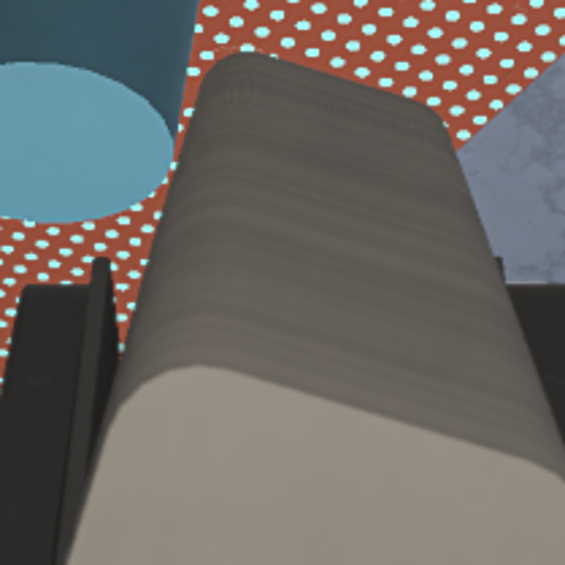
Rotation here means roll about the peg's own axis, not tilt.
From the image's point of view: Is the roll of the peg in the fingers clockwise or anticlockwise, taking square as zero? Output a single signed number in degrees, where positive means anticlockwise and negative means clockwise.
-17.1
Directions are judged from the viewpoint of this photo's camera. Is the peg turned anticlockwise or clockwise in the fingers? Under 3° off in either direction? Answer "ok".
Clockwise
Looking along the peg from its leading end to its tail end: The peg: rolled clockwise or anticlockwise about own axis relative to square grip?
Anticlockwise
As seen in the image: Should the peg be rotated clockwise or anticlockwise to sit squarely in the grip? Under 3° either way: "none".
Anticlockwise
